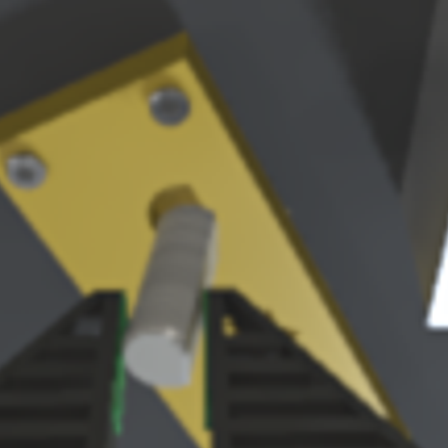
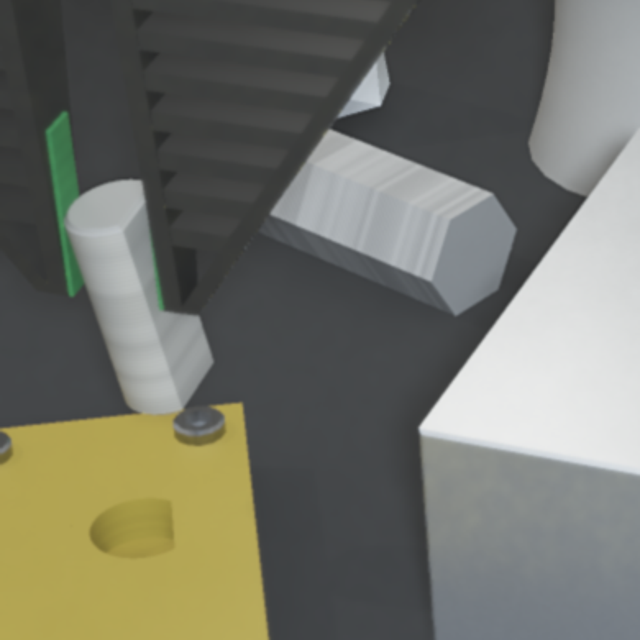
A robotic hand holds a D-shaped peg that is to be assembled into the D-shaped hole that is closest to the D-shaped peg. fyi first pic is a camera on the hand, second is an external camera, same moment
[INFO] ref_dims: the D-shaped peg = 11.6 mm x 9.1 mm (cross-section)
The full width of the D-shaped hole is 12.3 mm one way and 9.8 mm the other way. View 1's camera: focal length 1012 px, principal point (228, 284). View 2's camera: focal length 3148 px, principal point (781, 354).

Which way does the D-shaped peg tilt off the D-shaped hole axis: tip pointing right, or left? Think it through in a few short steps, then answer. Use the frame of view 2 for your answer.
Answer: Tip at (174, 389)
20 mm back along its center line: (127, 248)
If it were straight, that would be at (156, 243)
The difference has a component of 30.1 px left
At about 8.87 px/mm, that's 30.1 / 8.87 = 3.4 mm
Its rear end leans asin(3.4 / 20) = 10° that way, so its tip points right
=> Right
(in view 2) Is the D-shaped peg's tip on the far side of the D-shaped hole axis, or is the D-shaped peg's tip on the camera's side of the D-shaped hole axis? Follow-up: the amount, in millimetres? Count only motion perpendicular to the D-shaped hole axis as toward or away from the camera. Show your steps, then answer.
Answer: View 2: tip at (174, 389), D-shaped hole at (141, 527)
View 1: tip at (195, 232), D-shaped hole at (184, 214)
Let g be the gap along the axis, d the offset away from view 2's camera, and s the offset to the right in view 2
s ≈ 5.8 mm
In view 2 it looks 15.7 mm out along the axis: 0.82 g + 0.57 d - 0.01 s = 15.7
In view 1 it looks 2.6 mm out along the axis: 0.59 g - 0.69 d - 0.42 s = 2.6
Solving: g = 15.2 mm, d = 5.7 mm
=> 5.7 mm to the far side
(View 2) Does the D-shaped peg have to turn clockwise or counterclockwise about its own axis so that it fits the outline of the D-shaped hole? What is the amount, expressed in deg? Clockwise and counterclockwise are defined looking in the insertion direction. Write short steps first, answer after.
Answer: Across its tip, its midline runs from (144, 388) to (204, 389)
Matched to the D-shaped hole, that would run from (141, 397) to (206, 381)
So it's rolled about 26° clockwise
=> 26° counterclockwise
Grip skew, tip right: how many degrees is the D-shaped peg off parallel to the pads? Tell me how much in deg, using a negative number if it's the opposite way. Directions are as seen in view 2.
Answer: +10
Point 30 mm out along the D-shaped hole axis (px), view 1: (178, 338)
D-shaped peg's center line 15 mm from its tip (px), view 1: (177, 303)
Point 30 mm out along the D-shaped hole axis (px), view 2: (114, 313)
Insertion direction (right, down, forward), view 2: [0.00, 0.84, 0.54]
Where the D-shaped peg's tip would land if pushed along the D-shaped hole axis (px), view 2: (187, 494)
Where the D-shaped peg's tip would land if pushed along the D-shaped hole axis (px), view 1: (197, 175)
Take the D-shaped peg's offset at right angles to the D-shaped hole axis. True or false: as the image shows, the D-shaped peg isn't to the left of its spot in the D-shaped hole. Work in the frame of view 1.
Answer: True
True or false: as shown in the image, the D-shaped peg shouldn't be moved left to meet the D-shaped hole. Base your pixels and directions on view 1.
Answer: False
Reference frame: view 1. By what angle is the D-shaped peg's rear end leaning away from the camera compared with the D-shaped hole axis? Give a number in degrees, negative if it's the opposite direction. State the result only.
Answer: +5
